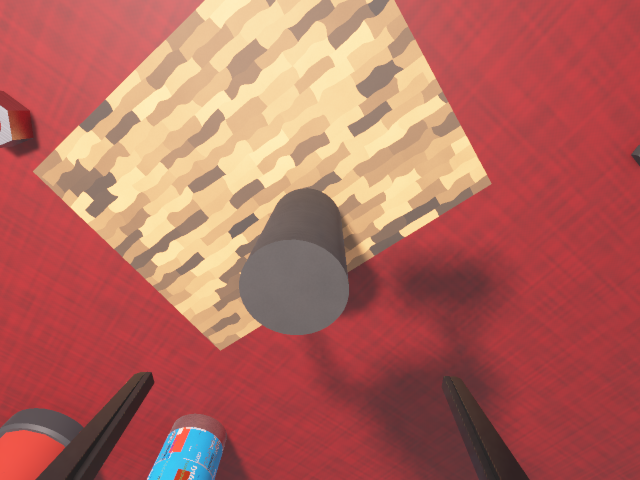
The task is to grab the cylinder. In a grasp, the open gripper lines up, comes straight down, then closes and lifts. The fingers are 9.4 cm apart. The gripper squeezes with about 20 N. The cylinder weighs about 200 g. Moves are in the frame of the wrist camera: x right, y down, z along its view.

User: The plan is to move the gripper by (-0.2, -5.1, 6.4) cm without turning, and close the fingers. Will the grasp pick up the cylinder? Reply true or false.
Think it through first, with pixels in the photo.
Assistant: Open fingertips: (212, 228) and (390, 228)
Their height above the table: 7.6 cm
Way in: clear.
The fingers overlap it by 2.4 cm from their tips.
They meet a corner or a slope.
That's too steep for friction to hold.
Answer: false

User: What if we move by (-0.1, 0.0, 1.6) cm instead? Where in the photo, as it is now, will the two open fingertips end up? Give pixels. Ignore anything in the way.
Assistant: (173, 358) and (423, 361)

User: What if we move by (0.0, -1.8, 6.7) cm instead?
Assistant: (218, 290) and (394, 292)

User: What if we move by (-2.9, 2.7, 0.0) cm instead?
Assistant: (64, 458) and (350, 464)

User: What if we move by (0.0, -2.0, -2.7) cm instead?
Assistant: (97, 341) and (484, 346)

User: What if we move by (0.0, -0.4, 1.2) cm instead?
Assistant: (170, 353) and (429, 356)

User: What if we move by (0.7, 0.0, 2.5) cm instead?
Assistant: (202, 350) and (434, 353)

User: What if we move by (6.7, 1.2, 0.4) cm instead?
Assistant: (357, 407) and (639, 412)

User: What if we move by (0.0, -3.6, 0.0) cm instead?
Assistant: (154, 267) and (441, 268)
